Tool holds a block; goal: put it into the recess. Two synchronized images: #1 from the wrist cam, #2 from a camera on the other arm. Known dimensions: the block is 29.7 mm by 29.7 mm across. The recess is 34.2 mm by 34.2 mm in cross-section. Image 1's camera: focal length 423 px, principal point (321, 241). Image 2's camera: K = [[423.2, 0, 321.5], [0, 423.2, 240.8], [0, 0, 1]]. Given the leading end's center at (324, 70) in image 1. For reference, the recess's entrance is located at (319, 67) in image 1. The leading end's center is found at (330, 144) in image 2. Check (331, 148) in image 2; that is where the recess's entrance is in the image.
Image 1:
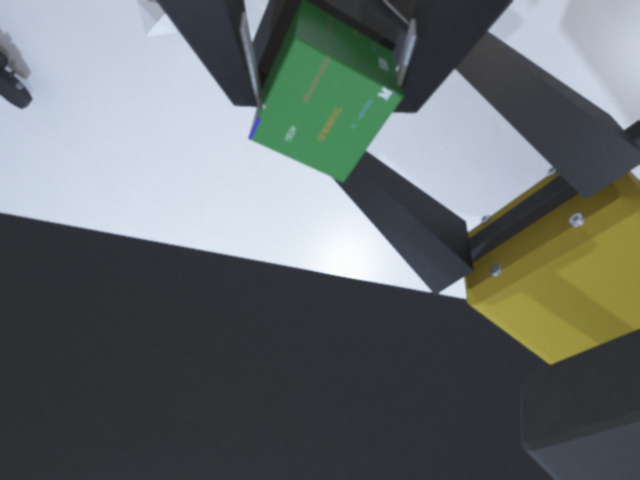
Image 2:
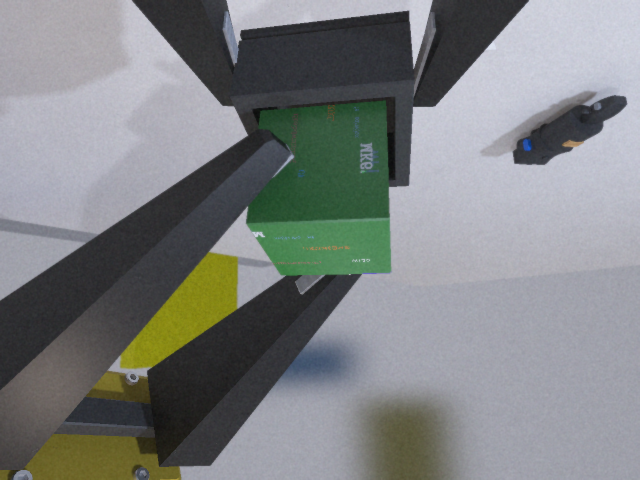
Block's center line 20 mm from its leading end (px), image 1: (323, 99)
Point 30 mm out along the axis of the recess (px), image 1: (316, 113)
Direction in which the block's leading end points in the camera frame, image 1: [0.02, -0.69, 0.72]
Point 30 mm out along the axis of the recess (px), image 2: (327, 249)
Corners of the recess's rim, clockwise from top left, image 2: (251, 108), (395, 96), (395, 180), (284, 186)
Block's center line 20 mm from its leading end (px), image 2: (328, 210)
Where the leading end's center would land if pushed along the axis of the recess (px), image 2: (330, 144)
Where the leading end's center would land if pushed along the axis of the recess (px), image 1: (324, 70)
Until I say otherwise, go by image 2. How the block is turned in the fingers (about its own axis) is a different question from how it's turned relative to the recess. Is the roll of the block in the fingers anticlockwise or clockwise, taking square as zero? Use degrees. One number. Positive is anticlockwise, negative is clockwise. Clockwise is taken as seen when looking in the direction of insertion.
-26
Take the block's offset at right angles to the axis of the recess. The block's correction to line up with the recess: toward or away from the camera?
Away
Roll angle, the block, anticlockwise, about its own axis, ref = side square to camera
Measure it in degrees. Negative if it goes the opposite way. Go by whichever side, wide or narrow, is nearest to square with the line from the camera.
9
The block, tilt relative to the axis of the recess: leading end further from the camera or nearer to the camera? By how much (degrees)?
0°
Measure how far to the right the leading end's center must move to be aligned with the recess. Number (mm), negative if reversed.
0.2
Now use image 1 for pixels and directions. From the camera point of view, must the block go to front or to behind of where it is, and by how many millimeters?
To front, 0.8 mm
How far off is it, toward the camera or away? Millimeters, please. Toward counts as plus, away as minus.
-0.8 mm
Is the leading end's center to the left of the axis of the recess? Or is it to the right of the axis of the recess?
Right
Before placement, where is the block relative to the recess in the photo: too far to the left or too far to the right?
It's too far to the right.
